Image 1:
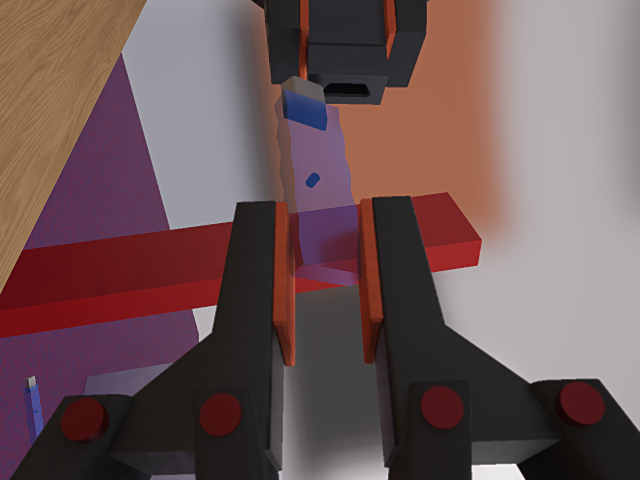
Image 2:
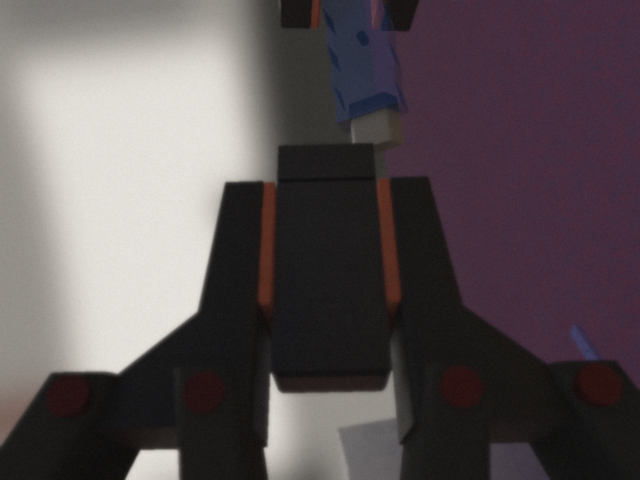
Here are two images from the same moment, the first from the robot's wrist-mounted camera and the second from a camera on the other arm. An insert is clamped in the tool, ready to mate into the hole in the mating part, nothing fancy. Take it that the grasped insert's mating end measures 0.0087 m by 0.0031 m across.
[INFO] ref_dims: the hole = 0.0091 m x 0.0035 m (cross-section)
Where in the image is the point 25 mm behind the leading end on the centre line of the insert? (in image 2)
x=358, y=19
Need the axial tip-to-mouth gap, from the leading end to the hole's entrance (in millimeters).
1 mm
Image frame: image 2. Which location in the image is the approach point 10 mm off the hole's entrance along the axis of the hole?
x=324, y=116
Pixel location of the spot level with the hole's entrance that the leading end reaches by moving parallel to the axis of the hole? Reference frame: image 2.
x=376, y=153
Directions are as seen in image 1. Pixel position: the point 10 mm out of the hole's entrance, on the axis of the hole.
x=347, y=135
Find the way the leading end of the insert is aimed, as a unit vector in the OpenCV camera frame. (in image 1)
[-0.10, -0.84, 0.53]
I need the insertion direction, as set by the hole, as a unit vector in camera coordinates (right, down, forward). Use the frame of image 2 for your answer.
[0.01, 0.87, -0.50]
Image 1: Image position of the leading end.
x=304, y=86
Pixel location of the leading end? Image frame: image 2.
x=376, y=148
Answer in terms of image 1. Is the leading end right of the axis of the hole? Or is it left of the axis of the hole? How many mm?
Left, 8 mm
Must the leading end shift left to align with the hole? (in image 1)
No
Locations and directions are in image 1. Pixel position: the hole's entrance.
x=346, y=90
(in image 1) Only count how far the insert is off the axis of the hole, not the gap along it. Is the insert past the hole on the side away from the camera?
No
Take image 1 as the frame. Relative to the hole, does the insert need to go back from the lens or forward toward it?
Back from the lens, 3 mm.
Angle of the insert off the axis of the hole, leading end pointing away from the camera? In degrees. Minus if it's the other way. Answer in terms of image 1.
12.7
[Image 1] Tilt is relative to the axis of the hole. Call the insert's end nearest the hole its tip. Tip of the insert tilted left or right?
Left
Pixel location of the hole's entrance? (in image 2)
x=326, y=162
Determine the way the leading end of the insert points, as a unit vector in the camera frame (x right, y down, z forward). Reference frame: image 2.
[0.10, 0.95, -0.29]
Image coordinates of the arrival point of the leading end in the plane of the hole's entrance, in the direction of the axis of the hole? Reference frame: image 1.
x=304, y=82
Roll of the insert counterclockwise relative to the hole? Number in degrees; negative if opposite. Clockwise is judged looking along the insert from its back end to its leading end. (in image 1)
-26.4
